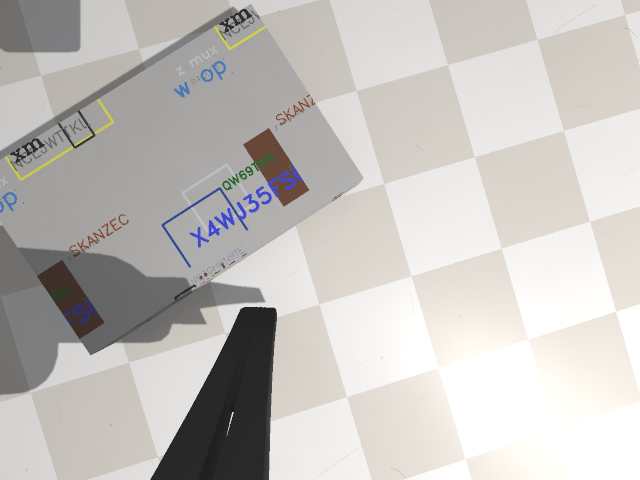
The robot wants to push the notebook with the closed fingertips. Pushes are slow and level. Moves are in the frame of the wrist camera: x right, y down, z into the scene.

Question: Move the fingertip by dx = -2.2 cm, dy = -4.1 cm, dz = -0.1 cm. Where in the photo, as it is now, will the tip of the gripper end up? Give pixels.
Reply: (210, 221)

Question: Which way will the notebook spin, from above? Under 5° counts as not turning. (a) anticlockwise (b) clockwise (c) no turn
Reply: c
